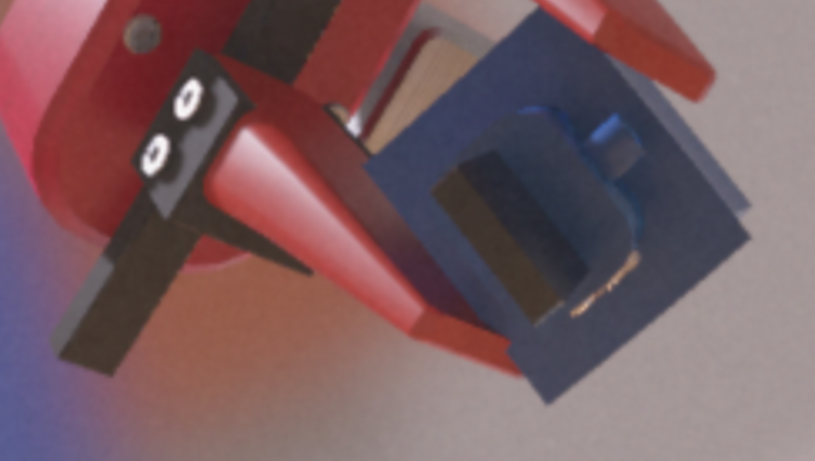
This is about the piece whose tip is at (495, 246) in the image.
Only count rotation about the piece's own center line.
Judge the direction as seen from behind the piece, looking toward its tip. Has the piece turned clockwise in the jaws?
no
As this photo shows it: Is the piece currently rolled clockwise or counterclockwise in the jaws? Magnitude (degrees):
clockwise, 17°
